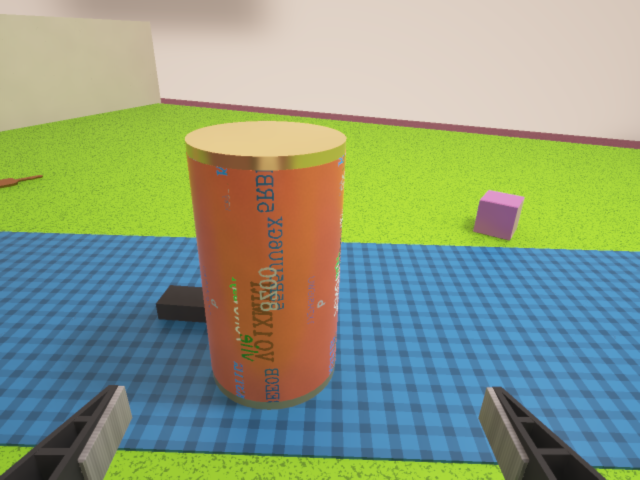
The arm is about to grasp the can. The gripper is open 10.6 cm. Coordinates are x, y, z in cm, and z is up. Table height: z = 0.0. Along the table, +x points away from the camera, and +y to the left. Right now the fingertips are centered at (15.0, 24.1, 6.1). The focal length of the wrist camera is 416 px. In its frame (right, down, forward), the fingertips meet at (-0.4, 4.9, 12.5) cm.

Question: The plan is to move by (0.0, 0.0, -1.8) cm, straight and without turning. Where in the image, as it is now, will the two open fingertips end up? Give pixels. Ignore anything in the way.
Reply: (139, 443) and (470, 443)

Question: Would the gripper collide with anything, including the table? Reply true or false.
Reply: false
